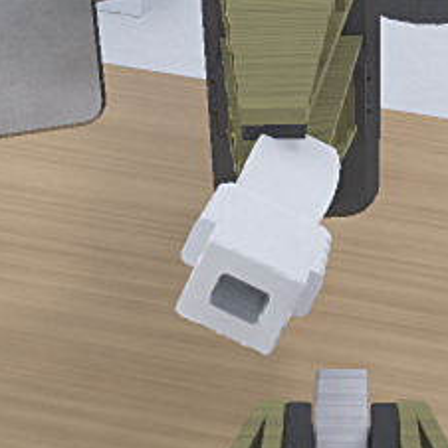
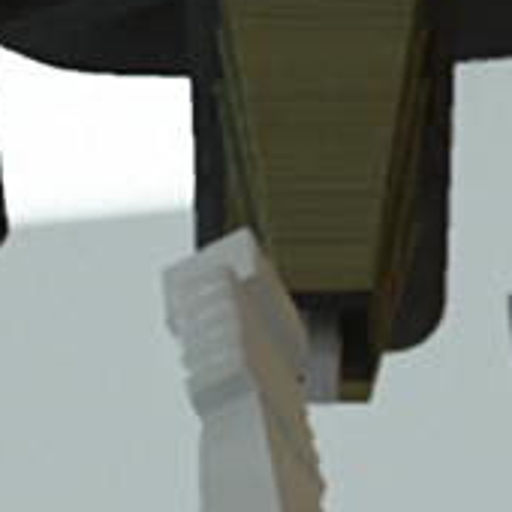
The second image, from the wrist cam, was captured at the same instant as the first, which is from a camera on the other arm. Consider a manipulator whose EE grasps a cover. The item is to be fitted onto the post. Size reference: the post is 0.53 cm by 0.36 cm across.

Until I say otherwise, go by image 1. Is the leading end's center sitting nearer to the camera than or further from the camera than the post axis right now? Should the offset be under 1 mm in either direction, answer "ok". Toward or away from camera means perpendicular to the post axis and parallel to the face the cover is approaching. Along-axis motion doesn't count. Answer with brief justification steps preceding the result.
Image 1: leading end at (239, 299), post at (341, 382)
Image 2: leading end at (230, 294), post at (321, 381)
Let g be the gap along the axis, d the offset away from image 1's camera, and s the offset to the right in image 1
s ≈ -11.0 mm
In image 1 it looks 8.2 mm out along the axis: 0.54 g - 0.84 d - 0.08 s = 8.2
In image 2 it looks -8.2 mm across the axis (right is positive): 1.0 d + 0.09 s = -8.2
Solving: g = 2.3 mm, d = -7.2 mm
=> Nearer

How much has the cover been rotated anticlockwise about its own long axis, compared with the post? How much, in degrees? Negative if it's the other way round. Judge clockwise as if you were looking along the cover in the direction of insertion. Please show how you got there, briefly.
Across its leading end, its midline runs from (190, 275) to (287, 322)
Matched to the post, that would run from (185, 297) to (293, 300)
So it's rolled about 26° anticlockwise
=> 26

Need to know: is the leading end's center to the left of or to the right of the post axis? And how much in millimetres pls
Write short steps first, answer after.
Leading end at (239, 299), post at (341, 382)
Gap along the axis ≈ 2.5 mm
Pushed straight on, it lands at (237, 310)
Its miss has a component of 110.4 px to the left
Scale that way ≈ 10.04 px/mm
Offset = 110.4 / 10.04 = 11.0 mm
=> Left, 11.0 mm

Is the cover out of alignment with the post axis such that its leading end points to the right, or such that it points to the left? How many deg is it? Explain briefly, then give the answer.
Leading end at (239, 299)
50 mm back along its center line: (289, 176)
If it were straight, that would be at (270, 133)
The difference has a component of 22.9 px to the right
At about 7.0 px/mm, that's 22.9 / 7.0 = 3.3 mm
Its tail end leans asin(3.3 / 50) = 4° that way, so its leading end points to the left
=> Left, 4°

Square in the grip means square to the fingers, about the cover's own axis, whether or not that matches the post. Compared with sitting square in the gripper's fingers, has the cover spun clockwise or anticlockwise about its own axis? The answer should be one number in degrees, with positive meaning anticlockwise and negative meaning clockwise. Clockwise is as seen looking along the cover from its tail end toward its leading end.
27

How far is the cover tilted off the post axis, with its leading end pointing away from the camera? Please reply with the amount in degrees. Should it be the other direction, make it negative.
-7

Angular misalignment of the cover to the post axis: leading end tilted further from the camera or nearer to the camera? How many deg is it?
Nearer, 7°

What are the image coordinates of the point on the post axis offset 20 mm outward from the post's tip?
(342, 290)

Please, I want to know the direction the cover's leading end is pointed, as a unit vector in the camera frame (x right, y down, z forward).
[-0.05, 0.31, -0.95]

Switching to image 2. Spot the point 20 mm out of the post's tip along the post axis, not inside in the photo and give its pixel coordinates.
(321, 491)

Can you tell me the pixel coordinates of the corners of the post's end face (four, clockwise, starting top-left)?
(302, 357), (340, 356), (340, 406), (302, 406)

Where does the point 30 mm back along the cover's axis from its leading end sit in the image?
(263, 476)

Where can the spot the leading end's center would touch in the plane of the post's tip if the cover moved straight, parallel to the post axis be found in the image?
(231, 283)

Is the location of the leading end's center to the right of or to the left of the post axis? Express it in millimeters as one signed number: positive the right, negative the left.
-8.8

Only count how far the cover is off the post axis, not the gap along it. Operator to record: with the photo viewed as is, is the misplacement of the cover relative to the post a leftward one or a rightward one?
Leftward

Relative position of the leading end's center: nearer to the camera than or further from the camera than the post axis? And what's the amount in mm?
Nearer, 9.8 mm

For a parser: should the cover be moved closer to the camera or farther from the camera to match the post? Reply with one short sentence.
It should be moved farther from the camera.
